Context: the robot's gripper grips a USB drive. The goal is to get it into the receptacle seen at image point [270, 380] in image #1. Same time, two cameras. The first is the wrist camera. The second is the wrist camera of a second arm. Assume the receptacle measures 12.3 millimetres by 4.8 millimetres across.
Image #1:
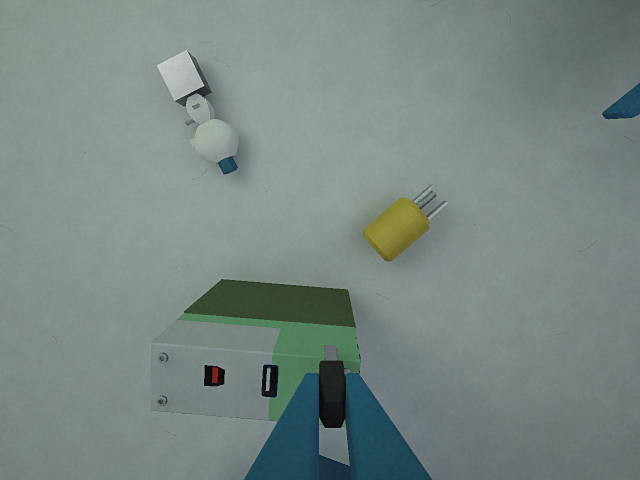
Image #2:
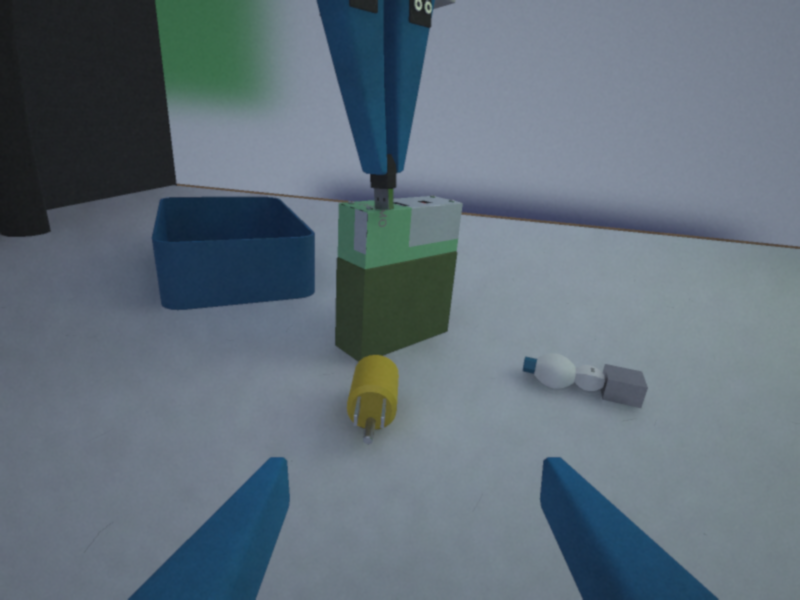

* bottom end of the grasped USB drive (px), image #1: [330, 358]
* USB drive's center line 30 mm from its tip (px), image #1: [333, 413]
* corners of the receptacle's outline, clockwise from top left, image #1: [264, 365], [276, 366], [275, 395], [263, 394]
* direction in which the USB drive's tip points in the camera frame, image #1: [0.00, -0.24, 0.97]
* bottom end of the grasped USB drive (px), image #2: [384, 209]
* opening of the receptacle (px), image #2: [399, 204]
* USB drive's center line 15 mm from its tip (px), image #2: [383, 182]
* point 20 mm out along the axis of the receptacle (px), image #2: [402, 172]
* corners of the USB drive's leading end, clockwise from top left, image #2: [374, 208], [379, 207], [394, 209], [388, 210]
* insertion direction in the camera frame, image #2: [-0.07, 0.93, 0.37]
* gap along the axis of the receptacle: 0.8 mm
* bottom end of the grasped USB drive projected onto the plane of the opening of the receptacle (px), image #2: [384, 210]
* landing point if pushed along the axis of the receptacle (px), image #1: [330, 357]

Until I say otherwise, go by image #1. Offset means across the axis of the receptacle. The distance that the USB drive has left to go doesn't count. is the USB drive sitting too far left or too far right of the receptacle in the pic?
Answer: too far right

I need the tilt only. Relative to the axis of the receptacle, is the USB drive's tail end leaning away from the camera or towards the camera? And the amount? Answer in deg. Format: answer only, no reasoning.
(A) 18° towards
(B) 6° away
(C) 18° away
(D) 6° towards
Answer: B

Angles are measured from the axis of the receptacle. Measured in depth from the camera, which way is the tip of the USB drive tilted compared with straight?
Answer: Toward the camera

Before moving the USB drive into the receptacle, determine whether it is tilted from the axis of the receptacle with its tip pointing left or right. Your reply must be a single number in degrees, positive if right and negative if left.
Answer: -2

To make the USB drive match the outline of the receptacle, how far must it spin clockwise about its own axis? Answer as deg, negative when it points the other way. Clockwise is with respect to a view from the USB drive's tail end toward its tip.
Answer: 4

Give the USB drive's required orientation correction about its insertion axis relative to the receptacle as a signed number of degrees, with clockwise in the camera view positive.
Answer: 4°

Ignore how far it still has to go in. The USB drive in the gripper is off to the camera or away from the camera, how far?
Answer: To the camera, 13.4 mm.

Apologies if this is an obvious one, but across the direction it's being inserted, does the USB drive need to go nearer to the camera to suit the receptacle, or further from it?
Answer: further

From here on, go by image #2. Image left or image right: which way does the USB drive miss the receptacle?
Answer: Image left

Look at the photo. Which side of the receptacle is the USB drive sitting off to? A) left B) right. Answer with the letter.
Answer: A
